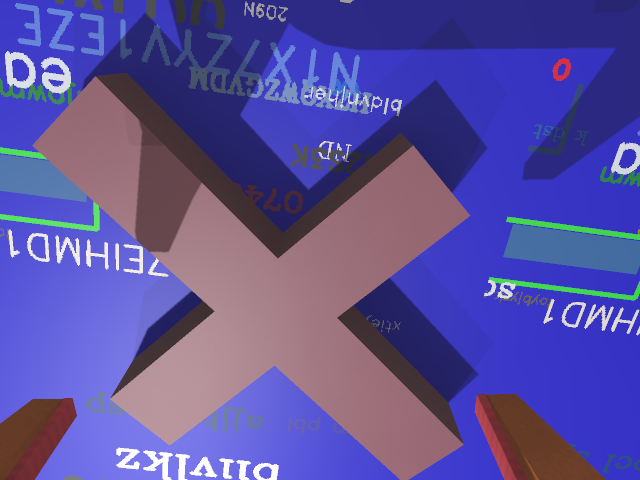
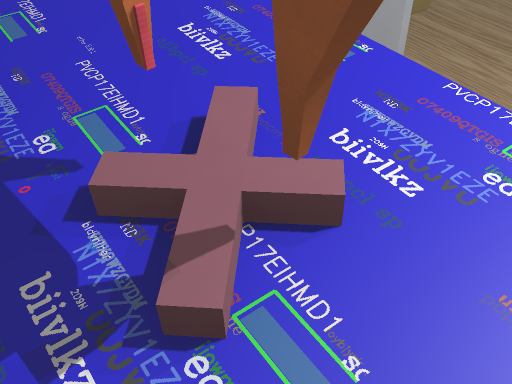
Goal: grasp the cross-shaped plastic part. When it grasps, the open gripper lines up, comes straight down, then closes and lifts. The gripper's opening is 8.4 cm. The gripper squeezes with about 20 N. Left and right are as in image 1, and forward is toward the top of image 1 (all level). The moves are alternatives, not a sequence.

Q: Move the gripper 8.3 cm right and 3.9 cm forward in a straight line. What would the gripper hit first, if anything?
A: Nothing

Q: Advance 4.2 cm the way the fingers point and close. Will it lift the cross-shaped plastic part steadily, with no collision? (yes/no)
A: yes

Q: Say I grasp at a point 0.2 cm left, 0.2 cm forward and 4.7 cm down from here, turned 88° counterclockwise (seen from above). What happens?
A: It's held firmly, and lifts cleanly.
